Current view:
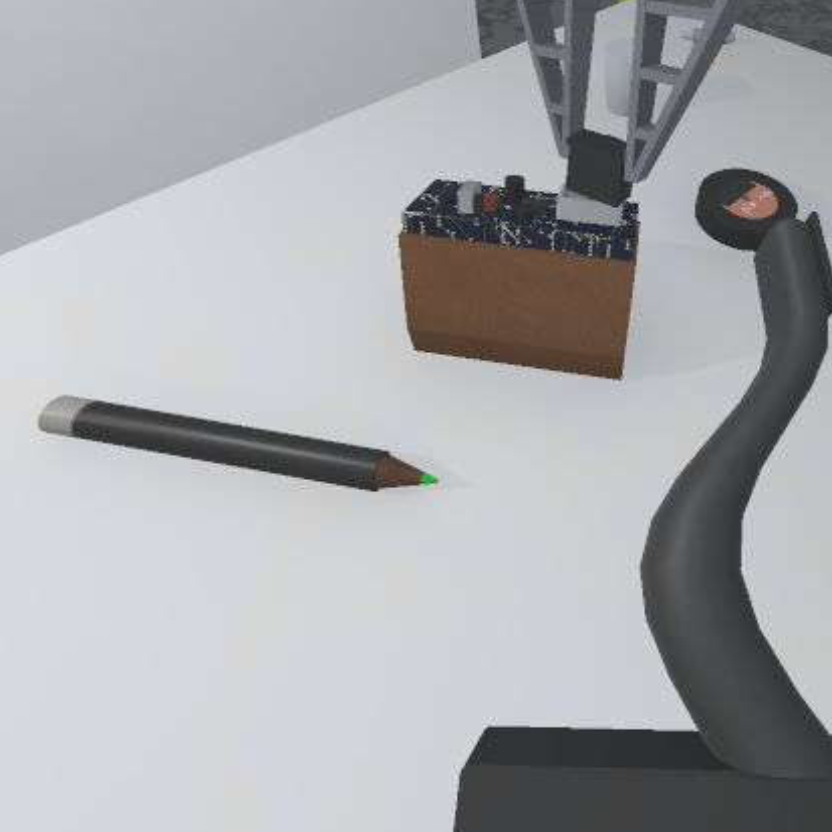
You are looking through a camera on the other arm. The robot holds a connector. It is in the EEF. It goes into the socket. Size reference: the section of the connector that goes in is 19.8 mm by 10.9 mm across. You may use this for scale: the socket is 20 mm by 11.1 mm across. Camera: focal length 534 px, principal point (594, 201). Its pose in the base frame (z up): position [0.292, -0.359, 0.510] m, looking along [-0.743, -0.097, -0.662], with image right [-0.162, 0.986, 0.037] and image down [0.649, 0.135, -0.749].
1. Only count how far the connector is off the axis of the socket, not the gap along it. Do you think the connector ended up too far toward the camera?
Yes

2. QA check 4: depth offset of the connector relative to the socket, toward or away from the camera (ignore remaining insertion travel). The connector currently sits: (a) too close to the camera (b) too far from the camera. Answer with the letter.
a

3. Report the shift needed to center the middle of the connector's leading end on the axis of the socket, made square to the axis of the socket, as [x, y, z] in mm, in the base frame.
[-11.8, -3.5, -3.5]

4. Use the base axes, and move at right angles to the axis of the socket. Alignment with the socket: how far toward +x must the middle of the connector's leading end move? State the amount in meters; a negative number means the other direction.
-0.0118

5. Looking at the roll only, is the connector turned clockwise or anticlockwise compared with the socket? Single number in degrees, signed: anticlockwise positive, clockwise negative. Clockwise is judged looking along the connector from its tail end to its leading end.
-22

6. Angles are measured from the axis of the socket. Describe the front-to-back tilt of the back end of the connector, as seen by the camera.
Leaning toward the camera

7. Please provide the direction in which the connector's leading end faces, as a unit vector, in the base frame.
[0.22, -0.04, -0.97]

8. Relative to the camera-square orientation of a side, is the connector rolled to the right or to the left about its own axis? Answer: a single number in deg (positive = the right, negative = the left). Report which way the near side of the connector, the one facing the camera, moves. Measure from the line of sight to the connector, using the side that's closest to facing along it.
-25

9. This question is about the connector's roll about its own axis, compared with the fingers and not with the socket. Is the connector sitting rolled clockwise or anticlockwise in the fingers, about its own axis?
anticlockwise
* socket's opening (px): (591, 193)
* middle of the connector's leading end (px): (597, 192)
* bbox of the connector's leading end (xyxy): [563, 177, 631, 209]
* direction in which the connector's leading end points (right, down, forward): [-0.11, 0.87, 0.49]
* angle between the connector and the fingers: 5°
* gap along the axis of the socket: 0.0062 m
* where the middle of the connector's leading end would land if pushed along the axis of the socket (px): (596, 209)
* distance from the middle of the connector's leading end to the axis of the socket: 0.0127 m
